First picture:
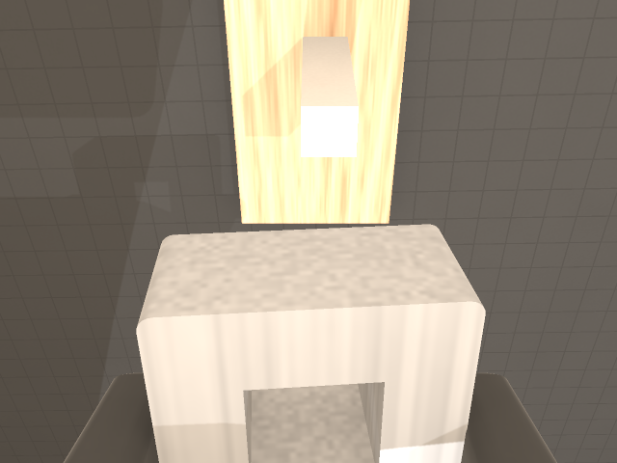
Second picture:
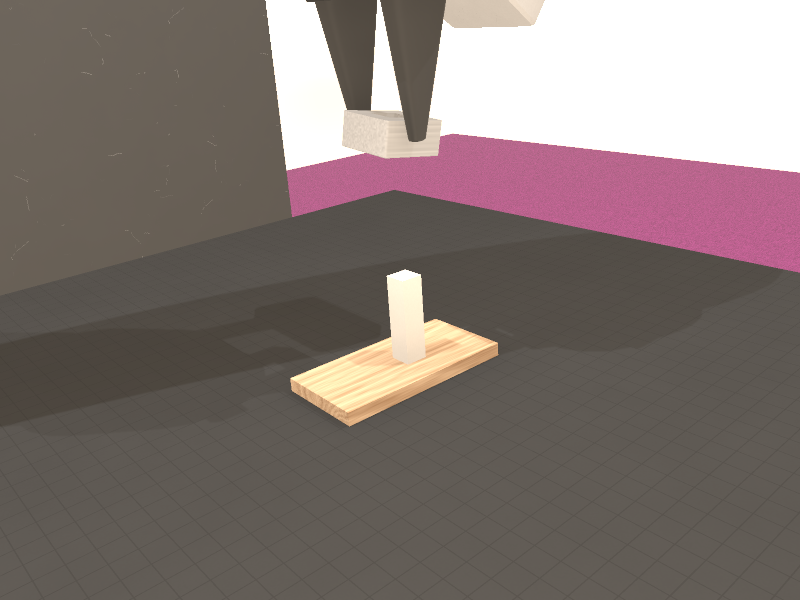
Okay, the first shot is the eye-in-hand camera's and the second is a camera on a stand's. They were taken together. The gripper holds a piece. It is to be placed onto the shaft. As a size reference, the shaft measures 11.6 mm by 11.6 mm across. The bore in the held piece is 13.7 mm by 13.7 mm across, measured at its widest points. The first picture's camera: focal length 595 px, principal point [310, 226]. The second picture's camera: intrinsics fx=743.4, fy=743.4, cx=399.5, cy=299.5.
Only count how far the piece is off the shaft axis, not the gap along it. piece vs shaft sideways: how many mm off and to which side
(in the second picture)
3 mm, left

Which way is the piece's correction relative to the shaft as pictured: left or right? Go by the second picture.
Right

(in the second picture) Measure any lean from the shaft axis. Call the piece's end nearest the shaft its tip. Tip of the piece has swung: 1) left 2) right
1

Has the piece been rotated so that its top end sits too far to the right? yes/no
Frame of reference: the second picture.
yes

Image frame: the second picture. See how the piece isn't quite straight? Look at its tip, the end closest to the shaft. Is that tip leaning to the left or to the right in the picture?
Left

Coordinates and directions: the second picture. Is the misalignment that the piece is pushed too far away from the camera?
Yes

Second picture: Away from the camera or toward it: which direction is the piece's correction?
Toward the camera.

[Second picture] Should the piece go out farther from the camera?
No
